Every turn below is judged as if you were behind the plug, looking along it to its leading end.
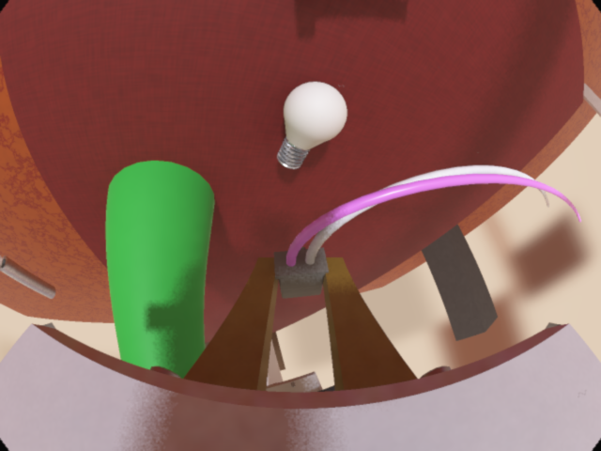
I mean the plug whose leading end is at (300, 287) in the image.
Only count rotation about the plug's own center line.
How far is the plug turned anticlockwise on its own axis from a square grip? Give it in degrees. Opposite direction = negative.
6
